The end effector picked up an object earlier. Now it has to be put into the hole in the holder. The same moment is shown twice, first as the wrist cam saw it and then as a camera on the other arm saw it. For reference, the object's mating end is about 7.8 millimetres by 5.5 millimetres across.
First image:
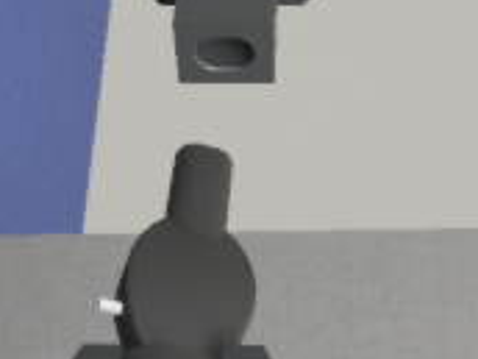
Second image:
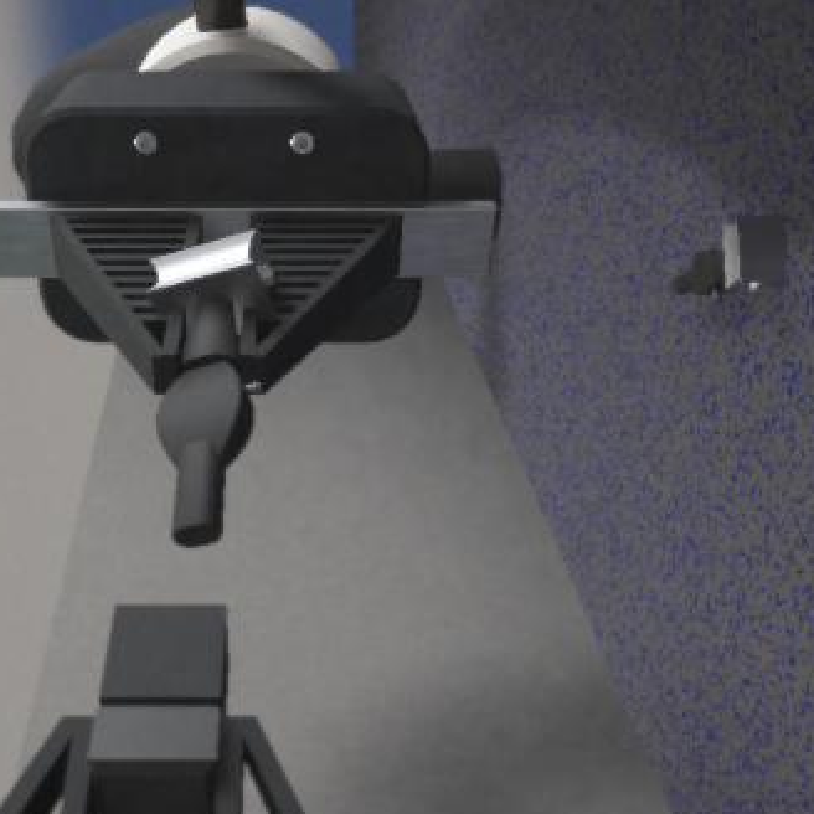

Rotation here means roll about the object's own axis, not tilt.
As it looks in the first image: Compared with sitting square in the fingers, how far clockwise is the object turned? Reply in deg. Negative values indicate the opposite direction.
19

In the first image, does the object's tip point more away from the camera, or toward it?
away
